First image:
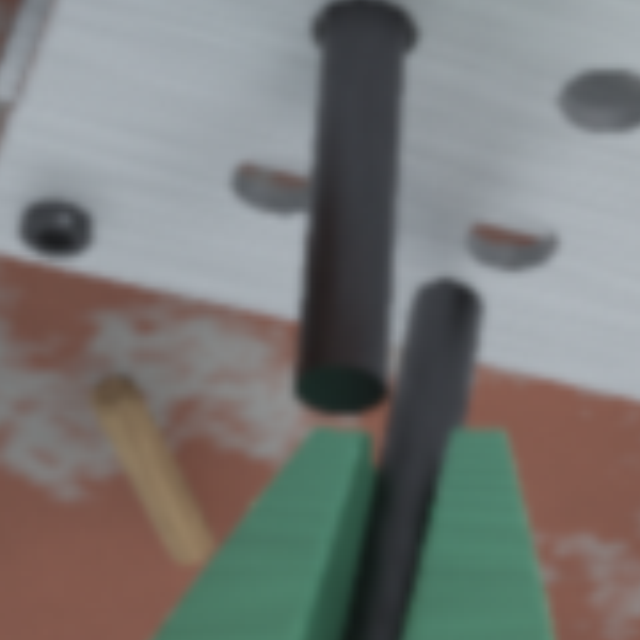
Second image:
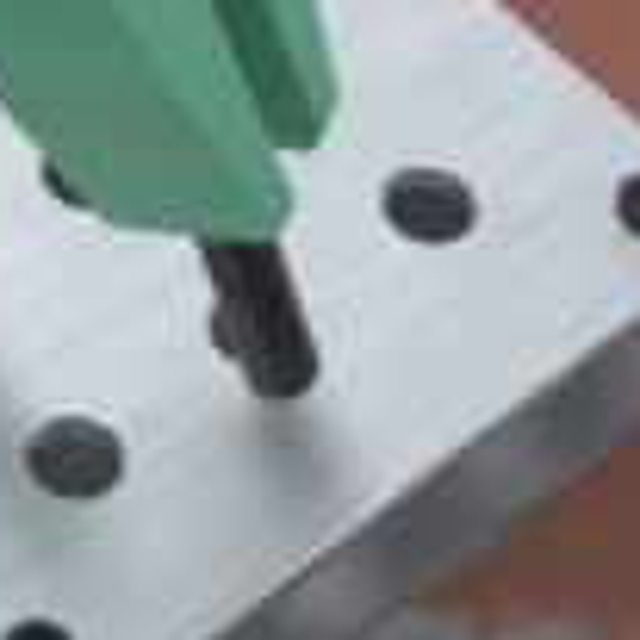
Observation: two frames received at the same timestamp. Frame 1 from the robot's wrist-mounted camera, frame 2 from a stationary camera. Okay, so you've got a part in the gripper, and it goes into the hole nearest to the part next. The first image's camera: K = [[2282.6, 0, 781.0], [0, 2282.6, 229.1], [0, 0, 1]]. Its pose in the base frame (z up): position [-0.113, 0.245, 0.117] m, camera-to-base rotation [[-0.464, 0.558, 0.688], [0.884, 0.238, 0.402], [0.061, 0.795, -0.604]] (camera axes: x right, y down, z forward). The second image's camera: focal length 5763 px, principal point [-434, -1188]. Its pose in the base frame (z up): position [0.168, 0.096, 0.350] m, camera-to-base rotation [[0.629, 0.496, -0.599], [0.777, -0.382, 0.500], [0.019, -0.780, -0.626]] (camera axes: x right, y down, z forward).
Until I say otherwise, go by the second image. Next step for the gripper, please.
Swing the part's rear end 19° to the right, pivoting on its tip. Shift the part 2 mm to the left and 5 mm away from the viewer. Then guide it straight in.
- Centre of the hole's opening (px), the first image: [511, 243]
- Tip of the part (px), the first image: [447, 308]
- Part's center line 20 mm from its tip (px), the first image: [414, 486]
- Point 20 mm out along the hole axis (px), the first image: [508, 481]
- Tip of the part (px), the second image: [283, 370]
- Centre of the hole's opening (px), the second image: [256, 328]
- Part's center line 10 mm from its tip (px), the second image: [248, 273]
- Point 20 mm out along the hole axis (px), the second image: [284, 146]
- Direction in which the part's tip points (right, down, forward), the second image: [0.30, 0.80, 0.52]
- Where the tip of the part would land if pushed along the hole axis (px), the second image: [278, 398]
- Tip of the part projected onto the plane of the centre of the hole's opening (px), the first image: [448, 272]
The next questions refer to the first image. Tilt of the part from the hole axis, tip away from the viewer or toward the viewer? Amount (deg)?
19° away
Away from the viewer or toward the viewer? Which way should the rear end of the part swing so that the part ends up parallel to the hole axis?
Away
